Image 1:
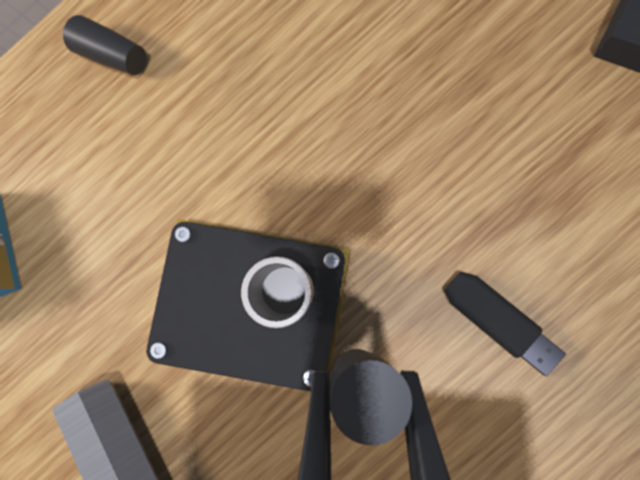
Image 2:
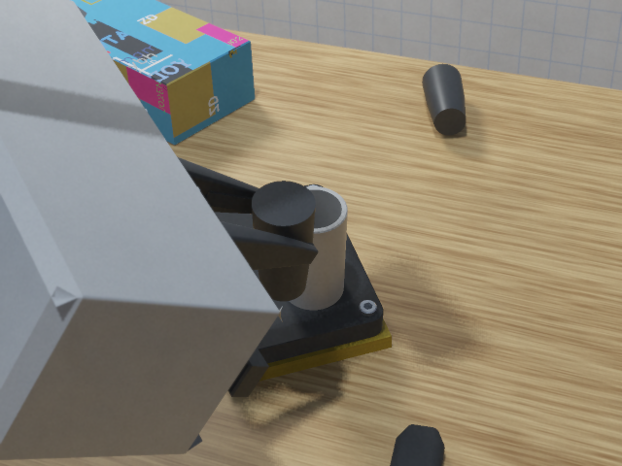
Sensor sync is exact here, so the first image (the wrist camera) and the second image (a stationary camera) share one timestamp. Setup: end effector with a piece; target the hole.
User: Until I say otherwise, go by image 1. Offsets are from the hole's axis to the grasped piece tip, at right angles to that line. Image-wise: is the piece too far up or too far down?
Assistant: Too far down
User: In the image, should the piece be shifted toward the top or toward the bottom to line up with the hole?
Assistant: Toward the top
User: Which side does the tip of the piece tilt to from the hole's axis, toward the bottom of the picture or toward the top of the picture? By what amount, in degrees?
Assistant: 0°
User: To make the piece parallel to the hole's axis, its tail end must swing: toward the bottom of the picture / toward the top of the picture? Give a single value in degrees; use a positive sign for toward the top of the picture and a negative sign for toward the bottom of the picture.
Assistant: 0
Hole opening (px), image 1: [276, 292]
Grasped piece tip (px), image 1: [356, 372]
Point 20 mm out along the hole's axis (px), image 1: [269, 293]
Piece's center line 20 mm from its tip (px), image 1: [363, 387]
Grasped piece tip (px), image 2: [283, 284]
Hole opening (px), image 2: [314, 208]
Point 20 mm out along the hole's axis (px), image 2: [315, 164]
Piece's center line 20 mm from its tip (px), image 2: [283, 240]
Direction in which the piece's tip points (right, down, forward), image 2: [-0.02, 0.69, 0.72]
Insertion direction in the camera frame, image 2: [-0.01, 0.69, 0.72]
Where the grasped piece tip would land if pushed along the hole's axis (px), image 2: [283, 284]
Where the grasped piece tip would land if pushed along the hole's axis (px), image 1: [356, 372]
